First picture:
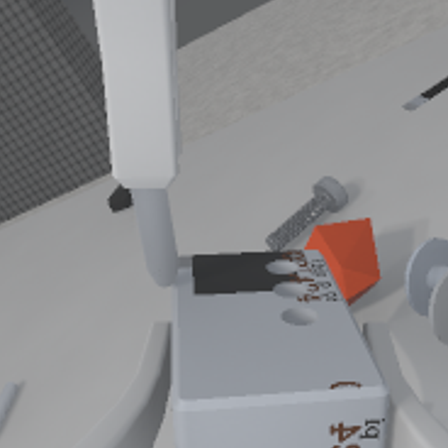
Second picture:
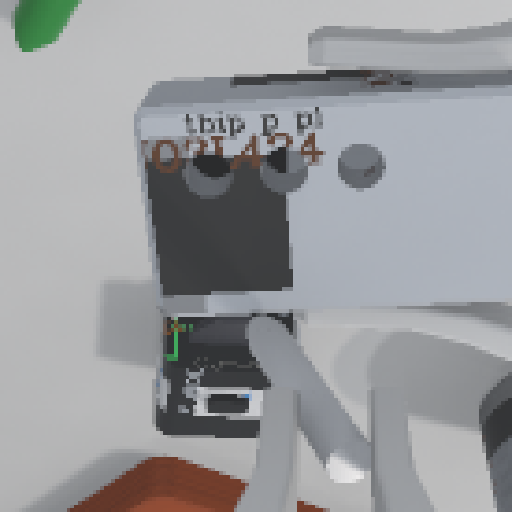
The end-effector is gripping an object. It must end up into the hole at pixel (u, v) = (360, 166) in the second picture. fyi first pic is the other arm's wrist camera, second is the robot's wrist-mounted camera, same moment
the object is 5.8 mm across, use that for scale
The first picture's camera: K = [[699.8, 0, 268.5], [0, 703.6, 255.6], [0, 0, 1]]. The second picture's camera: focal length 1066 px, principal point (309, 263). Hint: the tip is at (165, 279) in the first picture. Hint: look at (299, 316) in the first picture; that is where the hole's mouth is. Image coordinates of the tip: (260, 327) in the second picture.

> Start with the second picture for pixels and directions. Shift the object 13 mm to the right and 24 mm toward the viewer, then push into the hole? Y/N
No. Tilt the object's rear end 21° to the left, pivoting on its tip. Then make that move, and push it straight in.
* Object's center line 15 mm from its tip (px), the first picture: (154, 217)
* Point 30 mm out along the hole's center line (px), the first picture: (302, 139)
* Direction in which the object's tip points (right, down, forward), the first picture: [0.03, 0.71, 0.70]
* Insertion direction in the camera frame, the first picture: [0.00, 0.92, 0.39]
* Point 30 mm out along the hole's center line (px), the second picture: (368, 251)
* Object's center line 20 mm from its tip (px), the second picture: (309, 400)
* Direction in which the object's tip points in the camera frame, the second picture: [-0.35, -0.41, 0.85]
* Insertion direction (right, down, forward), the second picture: [0.02, -0.39, 0.92]
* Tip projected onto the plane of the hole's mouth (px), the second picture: (260, 323)
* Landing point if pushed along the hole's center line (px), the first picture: (165, 285)
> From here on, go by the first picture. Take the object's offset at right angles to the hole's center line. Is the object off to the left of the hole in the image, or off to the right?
It's off to the left.
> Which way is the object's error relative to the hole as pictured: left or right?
Left
